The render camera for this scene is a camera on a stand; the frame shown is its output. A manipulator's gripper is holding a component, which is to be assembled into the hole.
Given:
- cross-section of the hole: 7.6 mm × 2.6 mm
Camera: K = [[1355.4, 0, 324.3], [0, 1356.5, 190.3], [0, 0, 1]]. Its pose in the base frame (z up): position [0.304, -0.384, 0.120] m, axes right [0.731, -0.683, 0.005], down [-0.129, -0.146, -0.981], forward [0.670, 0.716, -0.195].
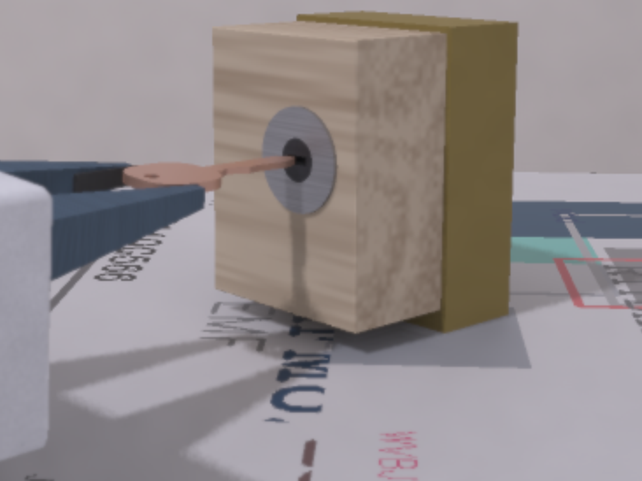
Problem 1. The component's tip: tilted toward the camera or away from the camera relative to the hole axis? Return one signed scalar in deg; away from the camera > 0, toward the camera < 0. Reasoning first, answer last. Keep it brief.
If it were straight, the component would be seen about 49° from end-on
It's seen about 46° from end-on
Its rear end leans 49 - 46 = 3° toward the camera, so its tip points away from the camera
Final answer: 3

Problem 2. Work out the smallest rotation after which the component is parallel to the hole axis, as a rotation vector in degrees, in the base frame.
[0, -1, -3]

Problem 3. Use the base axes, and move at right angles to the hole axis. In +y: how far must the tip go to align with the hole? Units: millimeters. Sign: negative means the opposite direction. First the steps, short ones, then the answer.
Move down in the image ≈ 0.3 mm, along [0.00, -0.23, -0.97]
Move away from the camera ≈ -1.8 mm, along [0.00, 0.97, -0.23]
y: 0.3 × -0.23 + -1.8 × 0.97 = -1.8 mm
Final answer: -1.8

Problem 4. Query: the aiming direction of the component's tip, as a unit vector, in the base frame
[1.00, 0.05, -0.01]

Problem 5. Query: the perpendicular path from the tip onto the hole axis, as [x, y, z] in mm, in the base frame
[0.0, -1.8, 0.2]

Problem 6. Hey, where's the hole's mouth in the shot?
(296, 160)

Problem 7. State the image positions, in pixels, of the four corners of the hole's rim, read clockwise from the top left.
(288, 154), (305, 157), (305, 166), (288, 163)

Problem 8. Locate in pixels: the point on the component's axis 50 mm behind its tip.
(155, 181)

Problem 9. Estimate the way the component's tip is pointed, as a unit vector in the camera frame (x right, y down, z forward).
[0.70, -0.12, 0.71]

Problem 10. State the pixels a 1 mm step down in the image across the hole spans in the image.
3.5

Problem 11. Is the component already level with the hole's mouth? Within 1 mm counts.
Yes

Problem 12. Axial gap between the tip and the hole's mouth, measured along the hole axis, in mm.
0.2 mm

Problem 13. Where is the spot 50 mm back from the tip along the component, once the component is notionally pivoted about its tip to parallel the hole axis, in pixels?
(149, 181)

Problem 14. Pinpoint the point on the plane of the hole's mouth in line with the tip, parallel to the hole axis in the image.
(292, 160)
